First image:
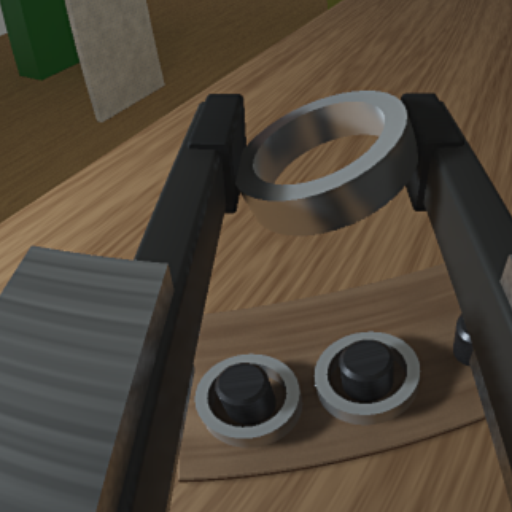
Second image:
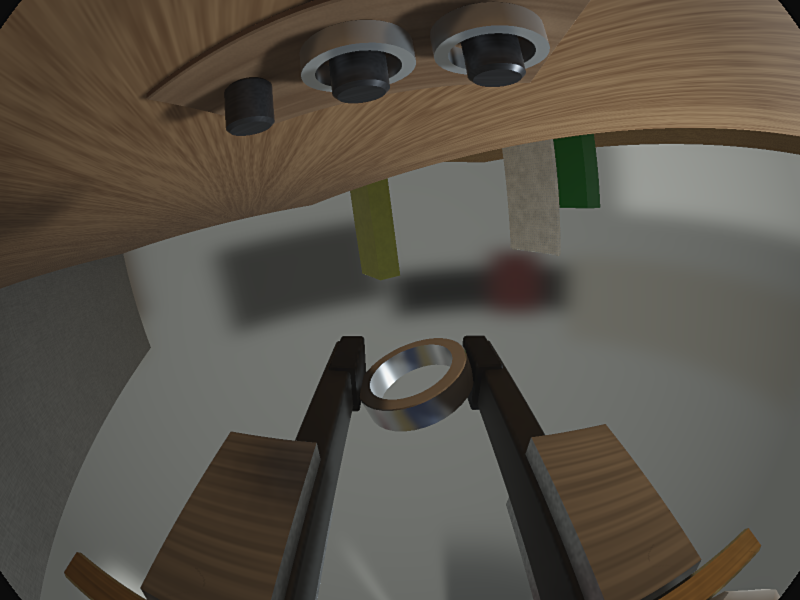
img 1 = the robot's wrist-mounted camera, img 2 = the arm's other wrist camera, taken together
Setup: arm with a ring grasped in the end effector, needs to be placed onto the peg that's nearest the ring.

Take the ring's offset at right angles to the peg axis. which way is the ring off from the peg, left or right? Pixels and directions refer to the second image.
right

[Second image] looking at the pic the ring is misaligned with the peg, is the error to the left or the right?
to the right

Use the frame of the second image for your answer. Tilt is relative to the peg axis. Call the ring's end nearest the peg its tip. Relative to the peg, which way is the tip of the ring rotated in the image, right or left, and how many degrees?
Left, 15.1 degrees

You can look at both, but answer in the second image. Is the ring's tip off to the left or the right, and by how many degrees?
The left, 15.1°

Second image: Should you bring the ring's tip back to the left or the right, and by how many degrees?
The right, 15.1°

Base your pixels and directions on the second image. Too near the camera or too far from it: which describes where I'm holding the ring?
Too near the camera.

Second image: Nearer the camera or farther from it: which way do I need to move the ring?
Farther from it.
